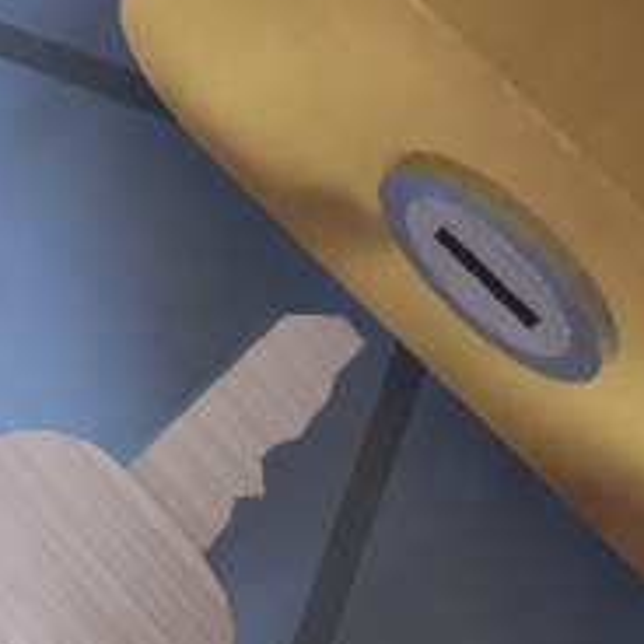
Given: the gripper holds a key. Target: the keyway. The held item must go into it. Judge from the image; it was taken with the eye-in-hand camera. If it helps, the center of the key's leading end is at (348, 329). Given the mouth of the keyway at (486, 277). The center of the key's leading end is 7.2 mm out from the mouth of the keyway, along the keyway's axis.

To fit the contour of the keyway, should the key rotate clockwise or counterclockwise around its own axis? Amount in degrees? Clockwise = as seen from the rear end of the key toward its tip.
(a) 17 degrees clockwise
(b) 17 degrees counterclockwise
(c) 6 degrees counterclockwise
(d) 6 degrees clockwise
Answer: b
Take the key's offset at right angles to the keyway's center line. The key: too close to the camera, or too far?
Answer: Too far
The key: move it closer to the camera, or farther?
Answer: Closer
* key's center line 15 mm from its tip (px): (192, 480)
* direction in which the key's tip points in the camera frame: [0.72, -0.68, 0.16]
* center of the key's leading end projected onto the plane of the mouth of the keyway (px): (421, 258)
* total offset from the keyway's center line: 7.3 mm
